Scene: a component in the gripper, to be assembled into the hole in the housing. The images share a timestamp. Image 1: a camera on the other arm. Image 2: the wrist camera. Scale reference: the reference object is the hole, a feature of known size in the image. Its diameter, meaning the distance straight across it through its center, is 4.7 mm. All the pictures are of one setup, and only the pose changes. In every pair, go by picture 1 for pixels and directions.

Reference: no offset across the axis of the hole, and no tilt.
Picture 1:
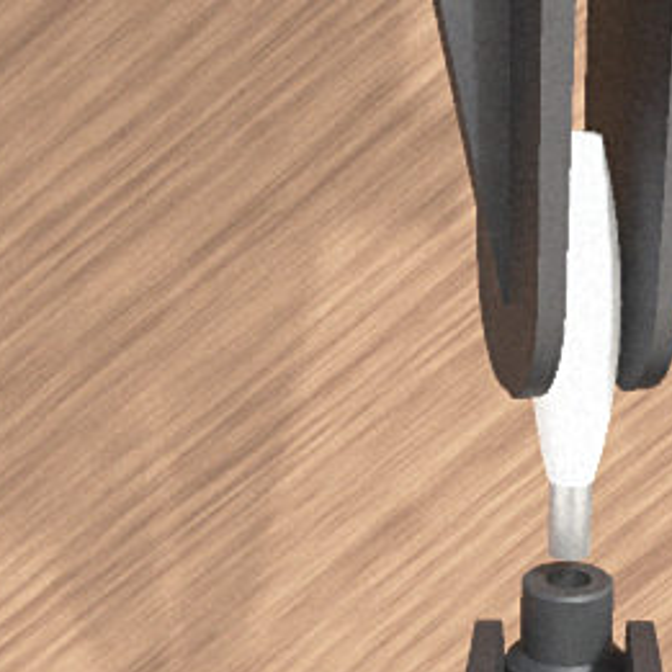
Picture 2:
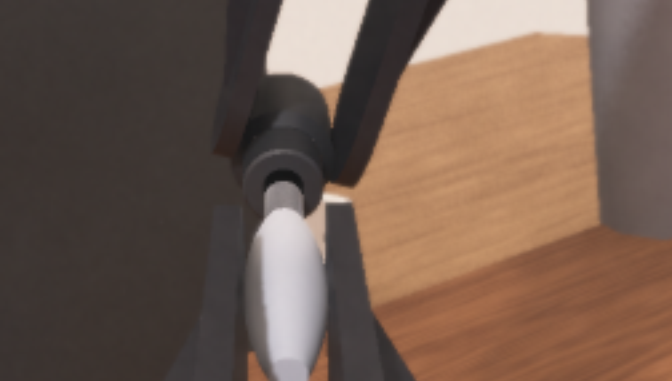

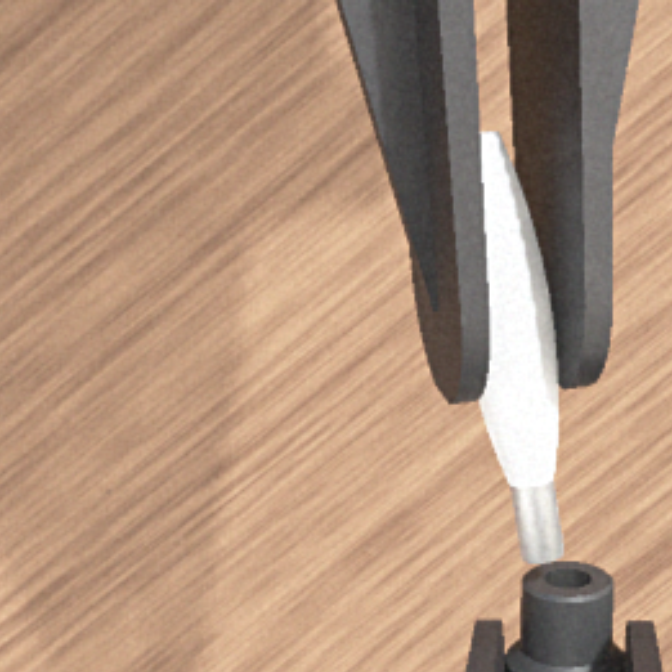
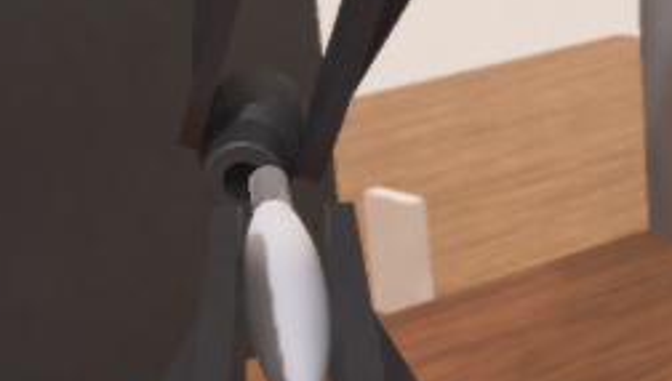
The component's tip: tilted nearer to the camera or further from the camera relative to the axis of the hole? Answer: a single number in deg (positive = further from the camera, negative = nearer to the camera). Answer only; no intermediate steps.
-5
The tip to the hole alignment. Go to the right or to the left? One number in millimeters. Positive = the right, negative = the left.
2.4
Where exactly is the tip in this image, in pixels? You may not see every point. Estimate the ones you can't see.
(543, 556)
